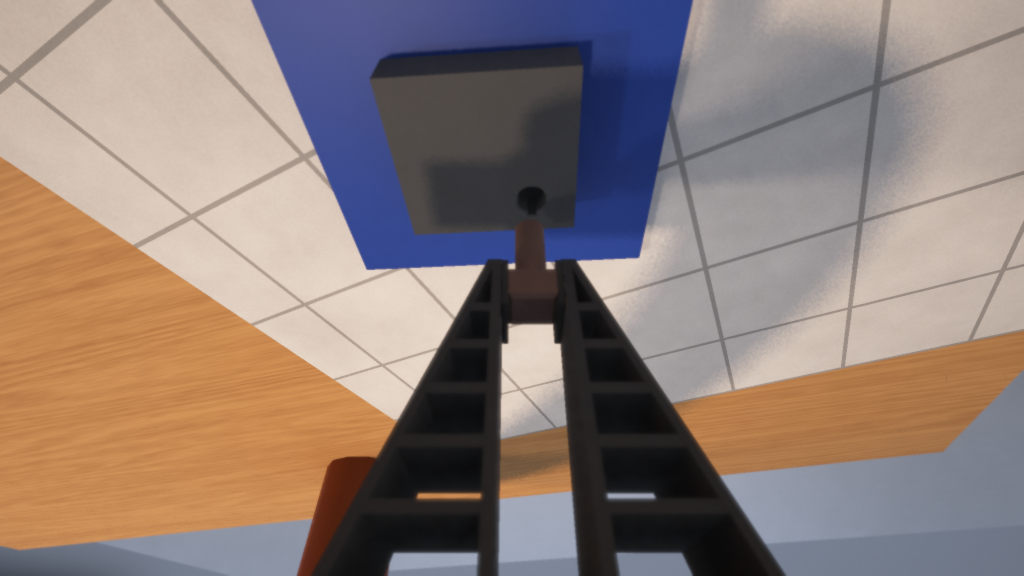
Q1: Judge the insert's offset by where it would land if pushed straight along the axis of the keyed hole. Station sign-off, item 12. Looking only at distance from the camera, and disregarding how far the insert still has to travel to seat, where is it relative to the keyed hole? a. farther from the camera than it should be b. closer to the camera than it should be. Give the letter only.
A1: a

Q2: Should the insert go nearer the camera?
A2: Yes

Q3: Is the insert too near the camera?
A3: No

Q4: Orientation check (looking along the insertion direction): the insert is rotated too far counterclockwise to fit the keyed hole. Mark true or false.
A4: False

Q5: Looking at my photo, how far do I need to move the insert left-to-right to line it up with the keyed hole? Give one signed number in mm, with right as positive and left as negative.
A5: +1.2 mm

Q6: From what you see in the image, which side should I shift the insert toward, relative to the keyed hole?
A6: The right

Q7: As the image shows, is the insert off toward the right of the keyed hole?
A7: No
